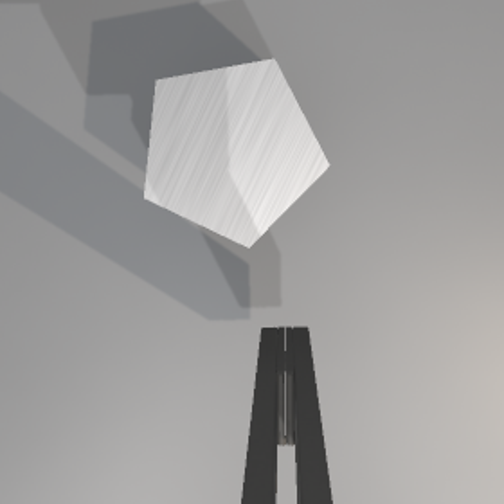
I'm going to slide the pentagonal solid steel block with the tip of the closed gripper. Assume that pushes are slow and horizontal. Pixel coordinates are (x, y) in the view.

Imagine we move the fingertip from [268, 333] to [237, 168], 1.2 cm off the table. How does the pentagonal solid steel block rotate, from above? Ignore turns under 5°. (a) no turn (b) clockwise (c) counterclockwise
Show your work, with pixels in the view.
In the view, it goes mostly up.
The center of mass is at [235, 150].
The push's line passes through the center of mass.
Pushing up, through the center of mass, slides it with almost no turn.
Answer: a
